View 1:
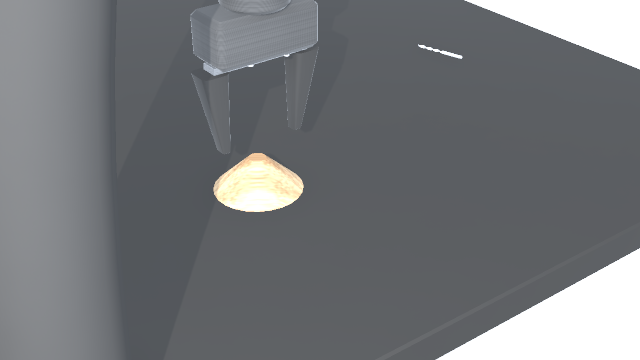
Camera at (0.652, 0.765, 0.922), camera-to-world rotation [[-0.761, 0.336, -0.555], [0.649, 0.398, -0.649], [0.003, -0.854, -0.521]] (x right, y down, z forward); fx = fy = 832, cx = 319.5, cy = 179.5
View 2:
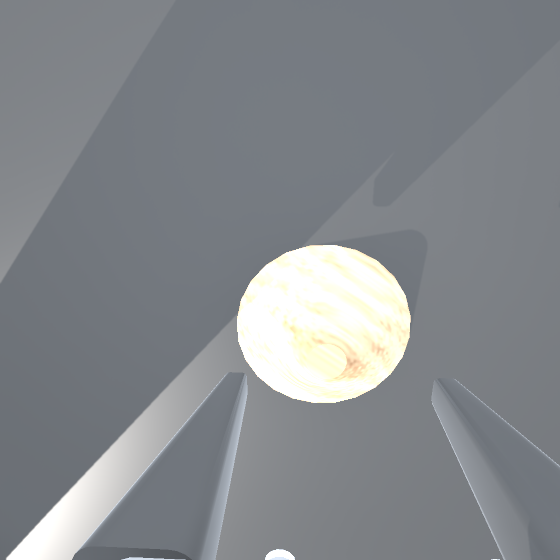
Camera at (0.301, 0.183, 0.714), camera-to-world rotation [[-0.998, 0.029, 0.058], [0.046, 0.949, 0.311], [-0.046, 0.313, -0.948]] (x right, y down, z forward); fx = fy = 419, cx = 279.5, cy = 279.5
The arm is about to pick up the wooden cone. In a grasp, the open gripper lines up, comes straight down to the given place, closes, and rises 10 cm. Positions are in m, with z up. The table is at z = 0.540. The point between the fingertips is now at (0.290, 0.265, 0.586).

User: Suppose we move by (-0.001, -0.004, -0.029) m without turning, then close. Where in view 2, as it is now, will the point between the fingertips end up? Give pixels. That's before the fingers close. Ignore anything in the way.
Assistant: (334, 339)

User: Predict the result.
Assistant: It slips out of the fingers as they lift.

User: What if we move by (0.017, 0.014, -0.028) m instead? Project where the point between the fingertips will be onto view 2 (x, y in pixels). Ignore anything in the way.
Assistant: (293, 379)

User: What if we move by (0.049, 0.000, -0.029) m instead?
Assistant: (215, 350)
